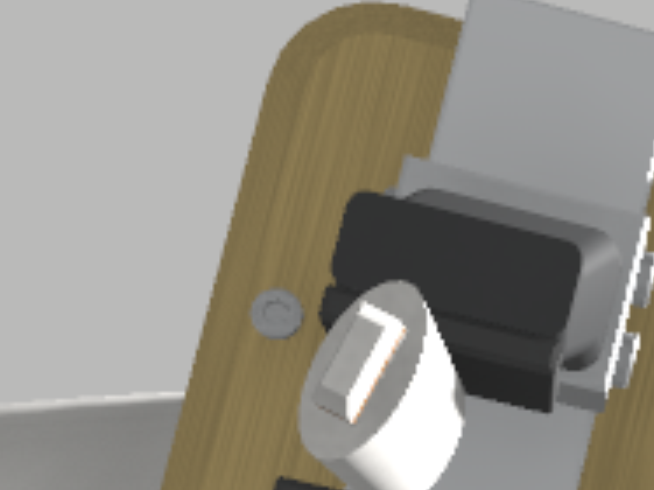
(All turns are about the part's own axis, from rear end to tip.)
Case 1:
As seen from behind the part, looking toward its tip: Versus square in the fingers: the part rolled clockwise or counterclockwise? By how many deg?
14° counterclockwise
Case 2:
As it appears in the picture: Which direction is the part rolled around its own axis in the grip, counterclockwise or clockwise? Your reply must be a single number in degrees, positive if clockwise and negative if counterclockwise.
14
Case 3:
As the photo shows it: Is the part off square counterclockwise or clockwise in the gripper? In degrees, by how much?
14° clockwise
